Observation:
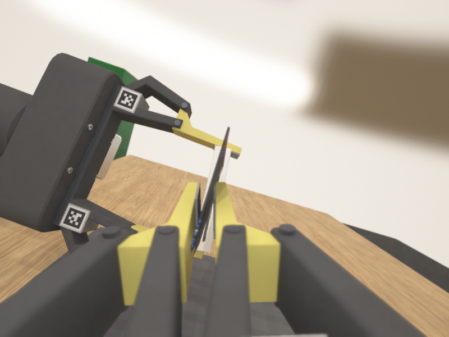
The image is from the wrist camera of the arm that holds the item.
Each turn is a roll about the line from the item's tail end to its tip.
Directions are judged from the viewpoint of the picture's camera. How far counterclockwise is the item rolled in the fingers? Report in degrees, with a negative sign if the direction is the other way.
-18

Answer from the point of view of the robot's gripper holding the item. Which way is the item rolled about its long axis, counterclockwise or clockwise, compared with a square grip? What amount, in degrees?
clockwise, 18°

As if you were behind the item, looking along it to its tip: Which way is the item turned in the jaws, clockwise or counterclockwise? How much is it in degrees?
clockwise, 18°
